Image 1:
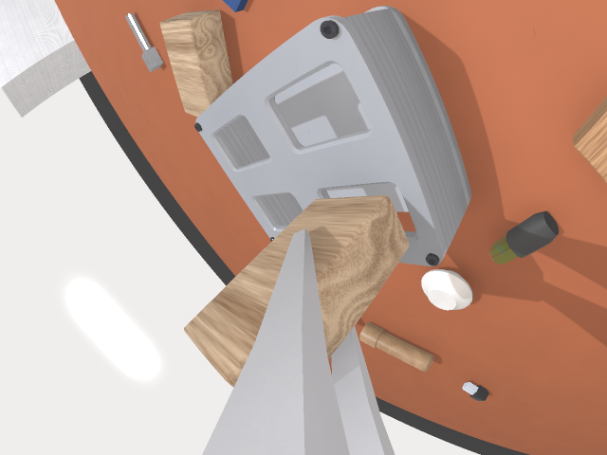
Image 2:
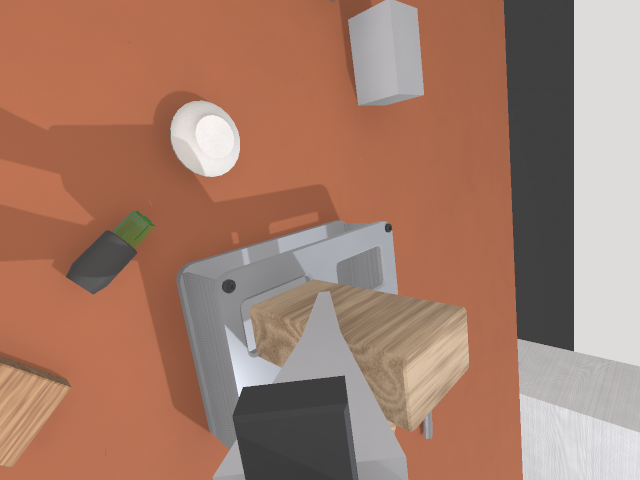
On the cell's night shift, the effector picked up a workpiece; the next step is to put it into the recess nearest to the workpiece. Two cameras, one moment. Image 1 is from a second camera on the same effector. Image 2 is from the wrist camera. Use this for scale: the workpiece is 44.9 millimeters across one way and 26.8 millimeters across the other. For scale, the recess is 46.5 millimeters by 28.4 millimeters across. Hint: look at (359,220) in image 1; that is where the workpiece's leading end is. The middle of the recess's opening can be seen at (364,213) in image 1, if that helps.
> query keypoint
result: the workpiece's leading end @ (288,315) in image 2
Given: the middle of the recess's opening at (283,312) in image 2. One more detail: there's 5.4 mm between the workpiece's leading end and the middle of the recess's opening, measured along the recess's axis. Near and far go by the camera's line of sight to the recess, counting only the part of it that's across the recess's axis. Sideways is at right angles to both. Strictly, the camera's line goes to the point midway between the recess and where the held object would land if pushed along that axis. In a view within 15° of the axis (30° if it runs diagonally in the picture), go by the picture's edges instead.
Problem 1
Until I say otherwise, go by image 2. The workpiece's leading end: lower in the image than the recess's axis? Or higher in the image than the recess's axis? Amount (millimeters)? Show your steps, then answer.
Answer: Tip at (288,315), recess at (283,312)
Gap along the axis ≈ 5.4 mm
Pushed straight in, it lands at (282,313)
Its miss has a component of 0.8 px toward the bottom of the picture
Scale that way ≈ 1.93 px/mm
Offset = 0.8 / 1.93 = 0.4 mm
=> 0.4 mm lower
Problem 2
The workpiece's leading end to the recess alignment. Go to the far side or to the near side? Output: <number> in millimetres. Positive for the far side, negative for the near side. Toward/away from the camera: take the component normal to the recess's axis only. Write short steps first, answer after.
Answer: Image 2: tip at (288,315), recess at (283,312)
Image 1: tip at (359,220), recess at (364,213)
Let g be the gap along the axis, d the offset away from image 2's camera, and s the offset downward in image 2
s ≈ 0.4 mm
In image 2 it looks 3.0 mm out along the axis: 0.66 g + 0.75 d = 3.0
In image 1 it looks 0.5 mm across the axis (right is positive): -0.94 d - 0.33 s = 0.5
Solving: g = 5.3 mm, d = -0.7 mm
=> 0.7
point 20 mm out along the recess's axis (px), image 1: (340,242)
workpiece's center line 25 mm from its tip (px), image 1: (326,259)
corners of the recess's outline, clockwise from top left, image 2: (241,303), (311,274), (317,320), (251,357)
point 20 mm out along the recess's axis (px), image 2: (308,320)
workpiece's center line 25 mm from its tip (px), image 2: (322,326)
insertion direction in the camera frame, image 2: [-0.70, -0.05, 0.71]
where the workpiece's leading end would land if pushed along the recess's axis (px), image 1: (365,213)
